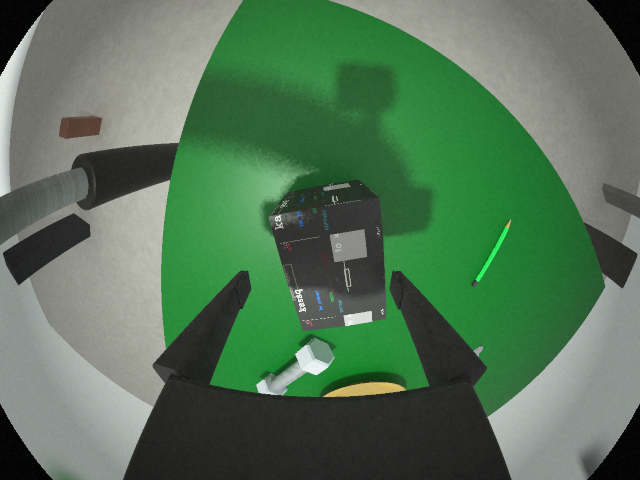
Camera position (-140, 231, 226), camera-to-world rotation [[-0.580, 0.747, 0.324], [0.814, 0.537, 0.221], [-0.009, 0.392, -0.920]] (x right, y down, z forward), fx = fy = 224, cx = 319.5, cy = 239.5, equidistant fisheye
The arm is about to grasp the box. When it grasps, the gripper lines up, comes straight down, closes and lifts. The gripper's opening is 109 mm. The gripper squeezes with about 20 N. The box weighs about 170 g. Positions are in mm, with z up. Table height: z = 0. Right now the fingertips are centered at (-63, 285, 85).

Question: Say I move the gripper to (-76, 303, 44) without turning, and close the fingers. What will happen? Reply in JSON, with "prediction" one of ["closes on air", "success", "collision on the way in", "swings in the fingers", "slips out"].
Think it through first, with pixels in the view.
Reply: Open fingertips: (285, 256) and (401, 255)
Their height above the table: 44 mm
Way in: clear.
The fingers overlap it by 42 mm from their tips.
Width at the pads: 77 mm
Once gripped, the pads press on it about 10° from head-on.
Weight: about 170 g
Center of mass: (333, 250), 5 mm horizontally from the middle of where it's gripped
The pads can hold that.
Answer: {"prediction": "success"}
